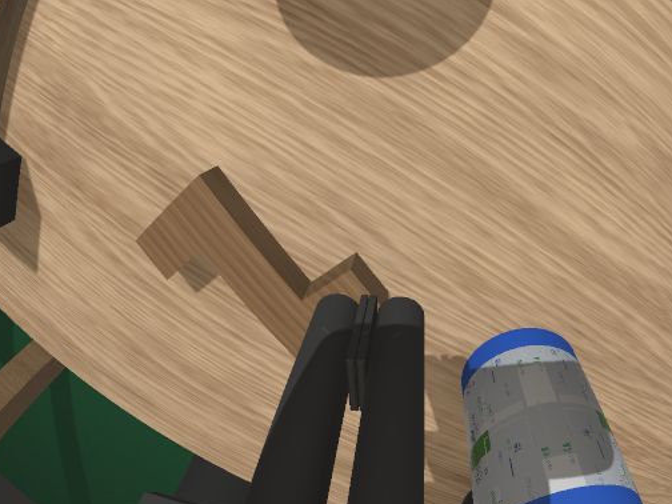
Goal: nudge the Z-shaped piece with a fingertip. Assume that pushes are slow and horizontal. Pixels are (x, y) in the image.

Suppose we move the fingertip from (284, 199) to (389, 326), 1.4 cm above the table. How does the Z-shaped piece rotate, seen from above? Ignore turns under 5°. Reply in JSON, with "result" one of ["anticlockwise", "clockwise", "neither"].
{"result": "clockwise"}
